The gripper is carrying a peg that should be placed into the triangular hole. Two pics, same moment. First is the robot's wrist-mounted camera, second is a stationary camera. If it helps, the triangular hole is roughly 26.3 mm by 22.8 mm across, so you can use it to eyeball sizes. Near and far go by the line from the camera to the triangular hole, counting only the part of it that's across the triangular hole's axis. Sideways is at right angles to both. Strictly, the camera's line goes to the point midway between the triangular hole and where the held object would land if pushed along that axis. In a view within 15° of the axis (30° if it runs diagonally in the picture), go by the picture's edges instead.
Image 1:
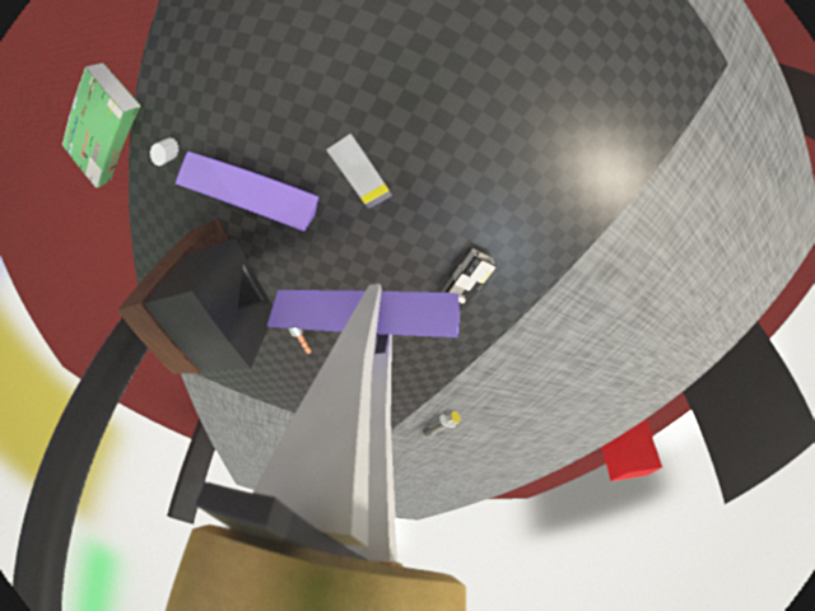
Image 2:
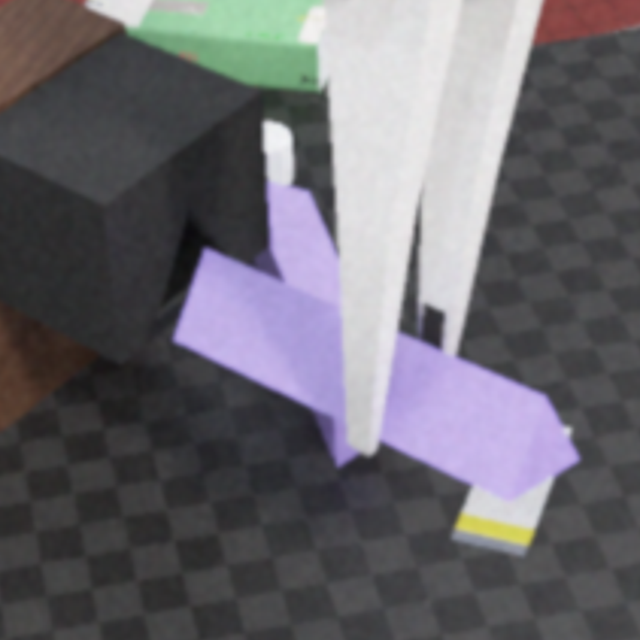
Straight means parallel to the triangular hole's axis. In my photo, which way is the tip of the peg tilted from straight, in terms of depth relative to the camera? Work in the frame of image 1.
Away from the camera
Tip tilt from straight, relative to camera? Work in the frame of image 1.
3° away from the camera.
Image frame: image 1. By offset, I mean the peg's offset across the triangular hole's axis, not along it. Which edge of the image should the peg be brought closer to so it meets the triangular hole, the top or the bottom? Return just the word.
top
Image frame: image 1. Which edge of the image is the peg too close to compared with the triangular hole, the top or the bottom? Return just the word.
bottom
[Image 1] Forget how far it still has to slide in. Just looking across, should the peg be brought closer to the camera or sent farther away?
closer
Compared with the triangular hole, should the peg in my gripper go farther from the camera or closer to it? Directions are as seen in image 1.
It should go closer to the camera.
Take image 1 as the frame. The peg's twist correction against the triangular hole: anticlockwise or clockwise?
The twist correction is anticlockwise.
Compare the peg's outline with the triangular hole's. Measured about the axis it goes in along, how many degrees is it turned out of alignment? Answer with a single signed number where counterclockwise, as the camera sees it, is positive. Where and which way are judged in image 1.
-9 degrees
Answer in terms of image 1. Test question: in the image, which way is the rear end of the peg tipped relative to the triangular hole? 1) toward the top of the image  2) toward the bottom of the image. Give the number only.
2
